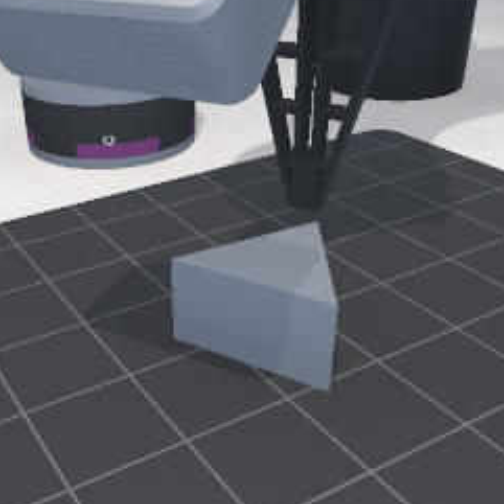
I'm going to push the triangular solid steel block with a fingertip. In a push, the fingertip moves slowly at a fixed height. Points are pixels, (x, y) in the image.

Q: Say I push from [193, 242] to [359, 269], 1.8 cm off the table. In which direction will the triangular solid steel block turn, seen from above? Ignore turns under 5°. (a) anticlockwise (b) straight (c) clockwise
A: c

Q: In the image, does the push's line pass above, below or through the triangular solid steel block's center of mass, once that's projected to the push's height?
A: Above it

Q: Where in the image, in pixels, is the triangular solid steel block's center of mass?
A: [272, 300]

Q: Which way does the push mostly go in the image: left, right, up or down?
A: right
